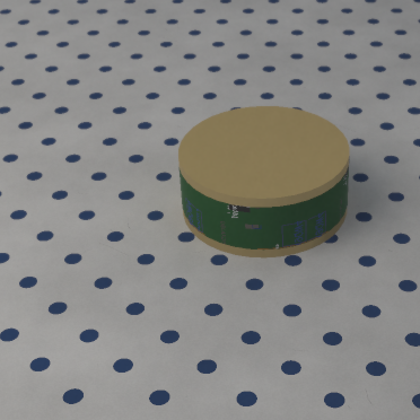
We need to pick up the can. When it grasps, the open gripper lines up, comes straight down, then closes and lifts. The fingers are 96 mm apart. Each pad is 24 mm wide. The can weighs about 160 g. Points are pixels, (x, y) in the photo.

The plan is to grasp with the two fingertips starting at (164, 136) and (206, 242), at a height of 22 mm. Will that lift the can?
No.
